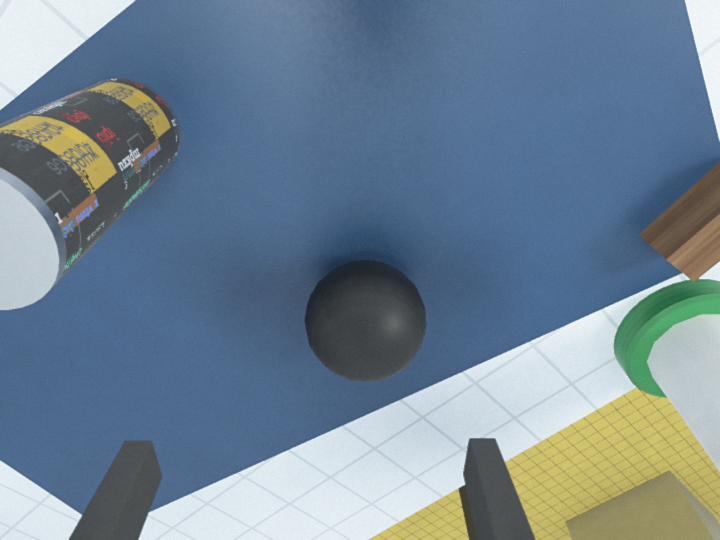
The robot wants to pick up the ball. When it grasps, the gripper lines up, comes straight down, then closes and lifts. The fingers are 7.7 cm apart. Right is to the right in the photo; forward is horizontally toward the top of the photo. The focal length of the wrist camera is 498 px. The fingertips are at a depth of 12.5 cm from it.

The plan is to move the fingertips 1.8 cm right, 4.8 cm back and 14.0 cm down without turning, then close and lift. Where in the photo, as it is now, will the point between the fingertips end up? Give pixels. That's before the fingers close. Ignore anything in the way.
(366, 301)

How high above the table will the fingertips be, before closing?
5.2 cm

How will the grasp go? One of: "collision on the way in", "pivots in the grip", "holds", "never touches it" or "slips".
slips
